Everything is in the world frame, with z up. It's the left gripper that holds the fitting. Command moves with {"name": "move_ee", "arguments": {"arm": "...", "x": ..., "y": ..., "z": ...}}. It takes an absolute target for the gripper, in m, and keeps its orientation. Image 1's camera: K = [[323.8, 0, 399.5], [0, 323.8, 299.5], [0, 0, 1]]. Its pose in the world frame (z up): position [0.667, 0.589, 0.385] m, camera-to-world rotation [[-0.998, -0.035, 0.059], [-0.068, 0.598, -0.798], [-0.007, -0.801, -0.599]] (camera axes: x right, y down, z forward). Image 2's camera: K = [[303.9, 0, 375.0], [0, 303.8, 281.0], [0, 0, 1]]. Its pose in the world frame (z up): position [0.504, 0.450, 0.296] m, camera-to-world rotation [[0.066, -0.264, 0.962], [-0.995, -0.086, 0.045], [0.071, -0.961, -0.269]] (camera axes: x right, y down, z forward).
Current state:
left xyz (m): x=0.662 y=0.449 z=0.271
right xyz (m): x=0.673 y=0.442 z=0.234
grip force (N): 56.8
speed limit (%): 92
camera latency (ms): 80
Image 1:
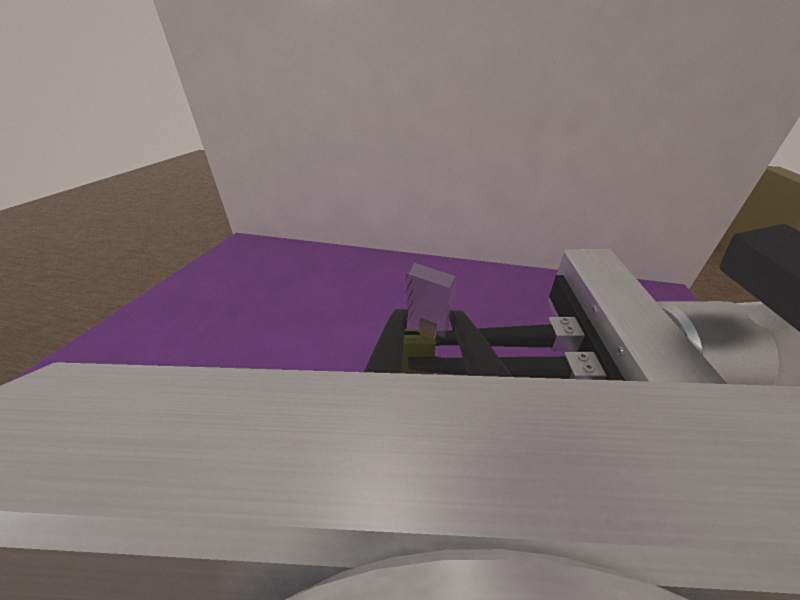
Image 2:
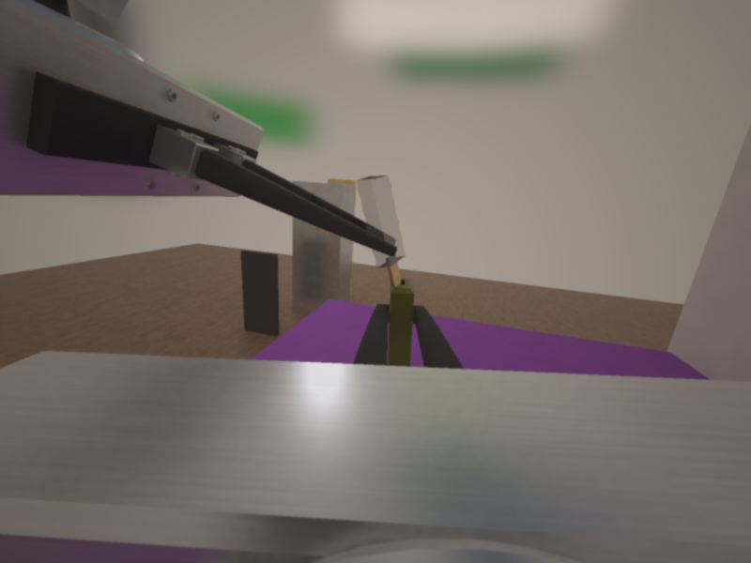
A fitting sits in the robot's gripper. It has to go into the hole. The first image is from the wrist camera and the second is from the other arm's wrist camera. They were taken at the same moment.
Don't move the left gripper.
{"name": "move_ee", "arguments": {"arm": "left", "x": 0.662, "y": 0.449, "z": 0.271}}
